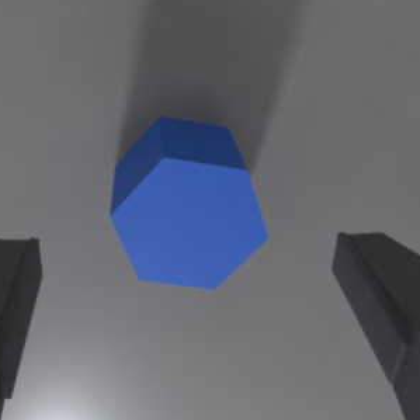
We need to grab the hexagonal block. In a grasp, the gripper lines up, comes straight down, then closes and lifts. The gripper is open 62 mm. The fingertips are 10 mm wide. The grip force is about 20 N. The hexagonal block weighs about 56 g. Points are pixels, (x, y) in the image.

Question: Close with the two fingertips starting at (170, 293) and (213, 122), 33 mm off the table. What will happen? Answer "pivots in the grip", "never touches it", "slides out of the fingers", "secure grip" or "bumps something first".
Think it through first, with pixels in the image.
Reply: Way in: clear.
The fingers overlap it by 5 mm from their tips.
Width at the pads: 42 mm
Once gripped, the pads press on it head-on.
Weight: about 56 g
Center of mass: (186, 200), 0 mm horizontally from the middle of where it's gripped
The pads can hold that.
Answer: secure grip
